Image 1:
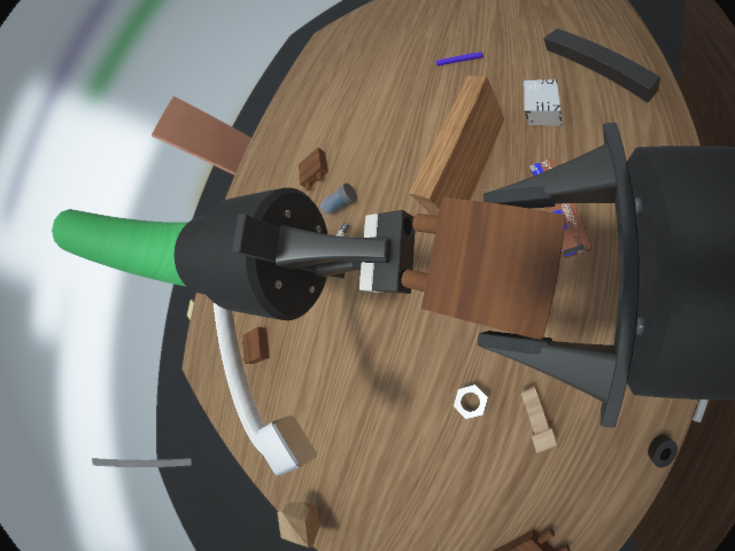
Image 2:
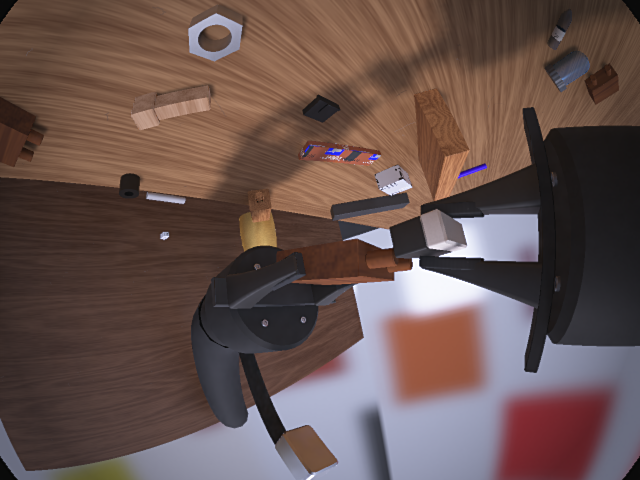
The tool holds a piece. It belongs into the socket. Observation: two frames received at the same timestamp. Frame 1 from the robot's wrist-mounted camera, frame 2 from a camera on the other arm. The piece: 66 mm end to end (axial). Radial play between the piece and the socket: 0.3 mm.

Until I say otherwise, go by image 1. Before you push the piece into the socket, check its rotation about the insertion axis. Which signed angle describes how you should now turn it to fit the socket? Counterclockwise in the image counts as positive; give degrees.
-4°
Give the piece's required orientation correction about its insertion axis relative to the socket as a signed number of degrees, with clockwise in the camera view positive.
4°
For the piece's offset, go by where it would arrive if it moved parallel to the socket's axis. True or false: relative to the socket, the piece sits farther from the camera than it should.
False
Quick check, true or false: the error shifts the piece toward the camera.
True
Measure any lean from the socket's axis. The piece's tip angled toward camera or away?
toward
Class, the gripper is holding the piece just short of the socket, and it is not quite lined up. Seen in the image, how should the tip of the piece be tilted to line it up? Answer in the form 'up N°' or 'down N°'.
down 12°
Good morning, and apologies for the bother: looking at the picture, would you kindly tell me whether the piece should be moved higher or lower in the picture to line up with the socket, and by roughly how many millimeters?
Lower, by 1.0 mm
